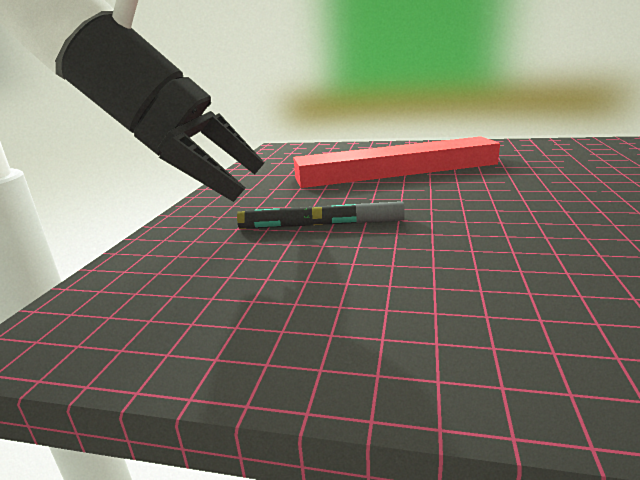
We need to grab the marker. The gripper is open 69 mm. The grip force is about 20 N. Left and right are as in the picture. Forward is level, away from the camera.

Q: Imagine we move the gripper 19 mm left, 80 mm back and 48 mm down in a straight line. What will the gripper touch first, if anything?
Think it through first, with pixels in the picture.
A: Path of the gripper's tip: (250, 180) to (216, 279)
Height above the table: 41 mm to -6 mm
After 42 mm, a finger hits the marker at (242, 210).
Answer: The marker
